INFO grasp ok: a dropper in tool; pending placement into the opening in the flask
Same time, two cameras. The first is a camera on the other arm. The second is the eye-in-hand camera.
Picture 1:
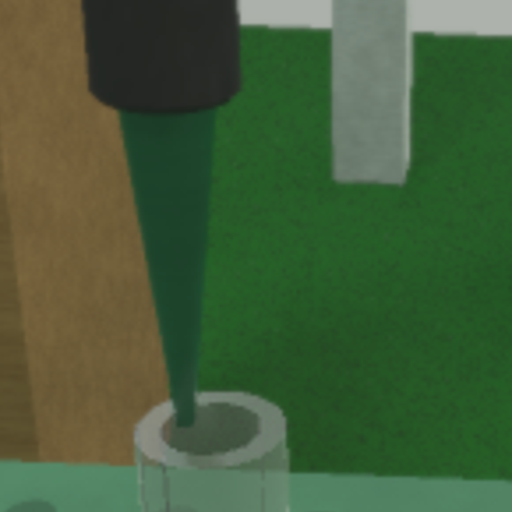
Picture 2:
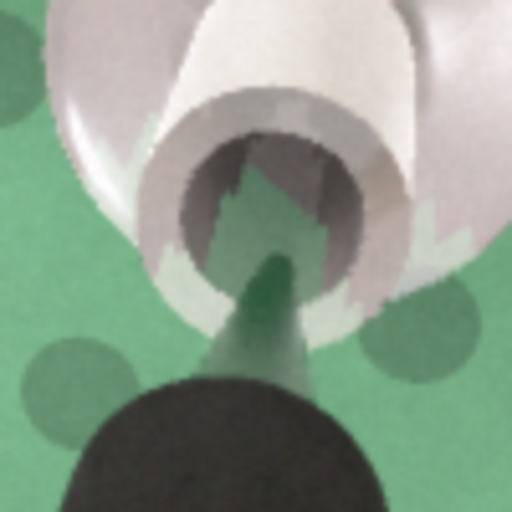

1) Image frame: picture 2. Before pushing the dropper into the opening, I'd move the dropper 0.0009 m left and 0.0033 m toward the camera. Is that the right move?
Yes. It's already straight, so go ahead.
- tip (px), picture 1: [185, 423]
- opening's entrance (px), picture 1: [211, 428]
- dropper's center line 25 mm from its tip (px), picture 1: [175, 242]
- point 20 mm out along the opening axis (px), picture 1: [202, 284]
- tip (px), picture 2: [276, 270]
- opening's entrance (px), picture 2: [272, 220]
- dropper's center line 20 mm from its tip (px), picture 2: [256, 371]
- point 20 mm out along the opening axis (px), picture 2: [253, 318]
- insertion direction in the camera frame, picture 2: [0.15, -0.16, 0.98]
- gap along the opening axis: 0.0002 m
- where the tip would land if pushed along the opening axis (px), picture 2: [276, 269]
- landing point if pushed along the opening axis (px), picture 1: [185, 424]
